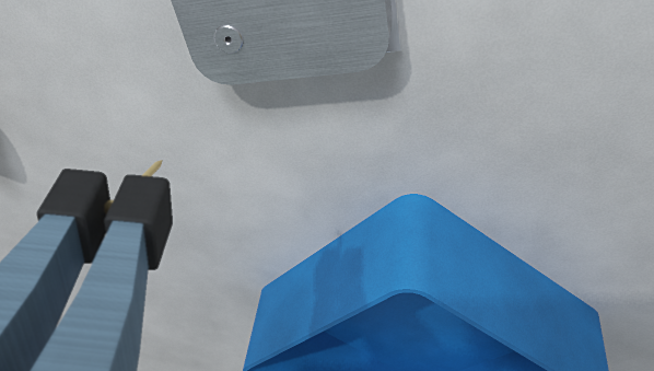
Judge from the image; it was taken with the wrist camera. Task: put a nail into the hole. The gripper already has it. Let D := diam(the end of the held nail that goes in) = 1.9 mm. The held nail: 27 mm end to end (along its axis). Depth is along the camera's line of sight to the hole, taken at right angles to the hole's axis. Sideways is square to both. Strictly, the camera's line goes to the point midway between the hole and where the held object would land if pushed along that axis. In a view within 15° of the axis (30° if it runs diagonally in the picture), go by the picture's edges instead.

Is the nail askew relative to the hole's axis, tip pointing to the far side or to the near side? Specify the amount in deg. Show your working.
Tip at [162, 160]
10 mm back along its center line: [145, 176]
If it were straight, that would be at [148, 185]
The difference has a component of 5.2 px to the near side
At about 2.74 px/mm, that's 5.2 / 2.74 = 1.9 mm
Its rear end leans asin(1.9 / 10) = 11° that way, so its tip points to the far side
So: Far side, 11 degrees
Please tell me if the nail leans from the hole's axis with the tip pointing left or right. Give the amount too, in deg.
Right, 9 degrees
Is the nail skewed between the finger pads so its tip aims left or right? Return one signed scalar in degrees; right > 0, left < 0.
10
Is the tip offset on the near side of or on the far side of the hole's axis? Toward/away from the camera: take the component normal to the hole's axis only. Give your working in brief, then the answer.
Tip at [162, 160], hole at [227, 40]
Gap along the axis ≈ 65.9 mm
Pushed straight in, it lands at [228, 37]
Its miss has a component of 2.1 px to the near side
Scale that way ≈ 2.56 px/mm
Offset = 2.1 / 2.56 = 0.8 mm
So: Near side
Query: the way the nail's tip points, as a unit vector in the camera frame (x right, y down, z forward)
[0.26, -0.48, 0.84]
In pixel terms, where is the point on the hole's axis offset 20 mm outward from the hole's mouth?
[211, 71]
